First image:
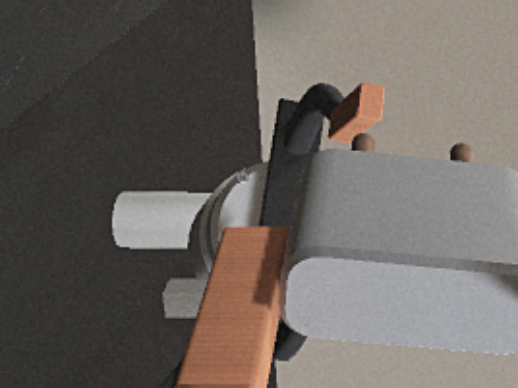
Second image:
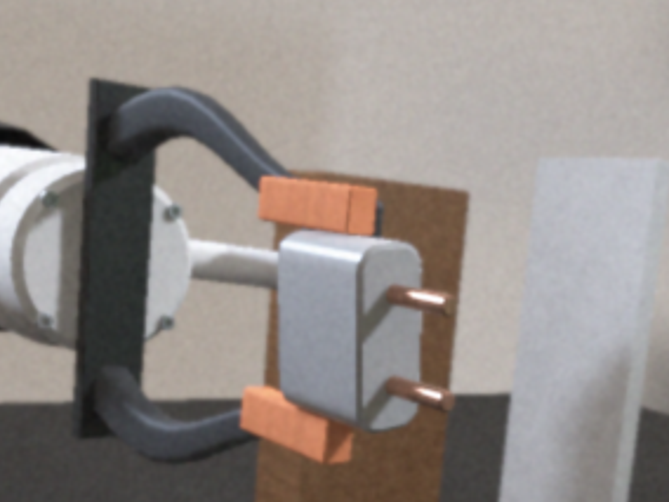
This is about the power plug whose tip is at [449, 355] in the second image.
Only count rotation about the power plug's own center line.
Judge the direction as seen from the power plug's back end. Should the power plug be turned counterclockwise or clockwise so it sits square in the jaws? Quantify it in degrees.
7 degrees counterclockwise
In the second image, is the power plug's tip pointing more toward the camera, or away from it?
Toward
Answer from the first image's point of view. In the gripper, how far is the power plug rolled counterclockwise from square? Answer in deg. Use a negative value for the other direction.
-7
